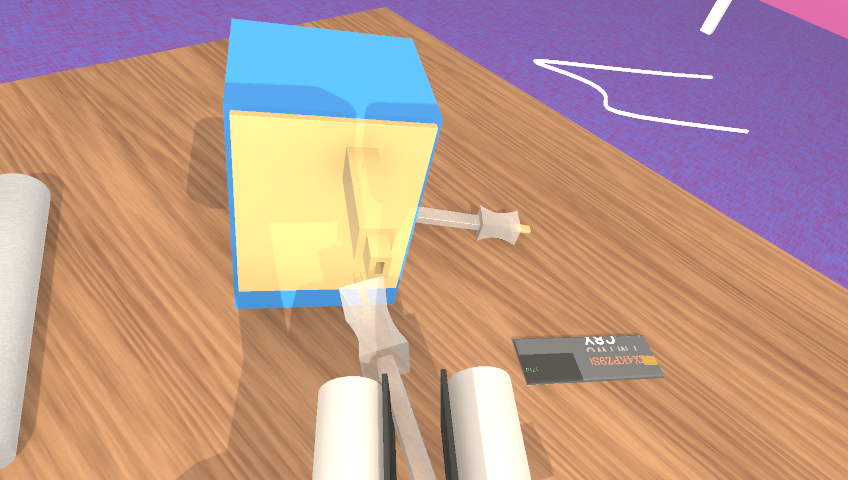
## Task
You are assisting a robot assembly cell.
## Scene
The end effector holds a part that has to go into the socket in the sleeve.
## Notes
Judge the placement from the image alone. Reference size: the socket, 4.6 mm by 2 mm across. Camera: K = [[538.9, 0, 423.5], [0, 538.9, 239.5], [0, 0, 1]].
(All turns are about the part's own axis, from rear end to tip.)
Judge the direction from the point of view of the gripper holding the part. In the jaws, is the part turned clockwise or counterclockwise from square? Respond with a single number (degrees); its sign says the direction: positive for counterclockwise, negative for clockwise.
0

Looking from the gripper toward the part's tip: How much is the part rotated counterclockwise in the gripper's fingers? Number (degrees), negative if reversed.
0

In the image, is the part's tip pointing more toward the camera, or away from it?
away
